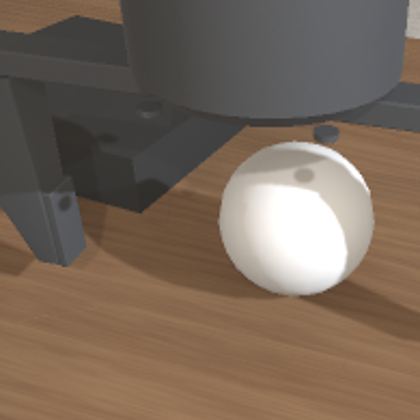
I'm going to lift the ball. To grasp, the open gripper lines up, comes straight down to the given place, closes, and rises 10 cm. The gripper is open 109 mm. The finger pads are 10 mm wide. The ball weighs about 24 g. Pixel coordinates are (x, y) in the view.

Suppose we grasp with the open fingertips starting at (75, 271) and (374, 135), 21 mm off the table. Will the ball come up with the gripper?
No
